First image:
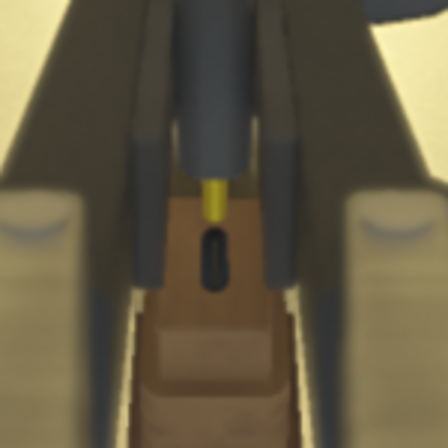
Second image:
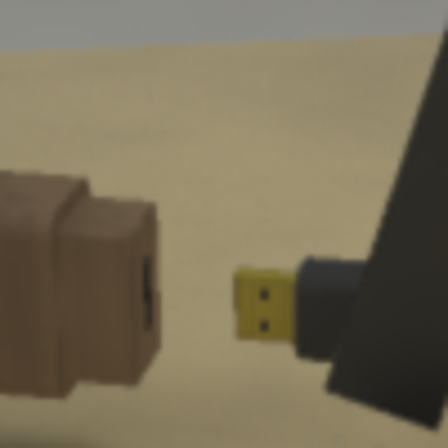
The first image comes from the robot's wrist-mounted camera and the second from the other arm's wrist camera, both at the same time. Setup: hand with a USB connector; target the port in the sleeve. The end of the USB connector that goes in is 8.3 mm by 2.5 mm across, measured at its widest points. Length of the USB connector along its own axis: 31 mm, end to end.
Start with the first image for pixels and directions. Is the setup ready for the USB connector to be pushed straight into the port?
Yes. It's lined up and straight, so guide it straight in.
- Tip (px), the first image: [214, 192]
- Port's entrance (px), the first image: [214, 259]
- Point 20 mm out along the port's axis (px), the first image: [214, 119]
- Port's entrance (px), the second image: [147, 294]
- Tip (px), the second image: [235, 303]
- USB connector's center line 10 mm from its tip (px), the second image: [327, 310]
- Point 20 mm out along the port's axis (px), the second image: [330, 309]
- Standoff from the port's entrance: 9.7 mm
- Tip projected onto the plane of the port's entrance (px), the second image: [147, 296]
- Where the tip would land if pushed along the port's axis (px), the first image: [214, 257]
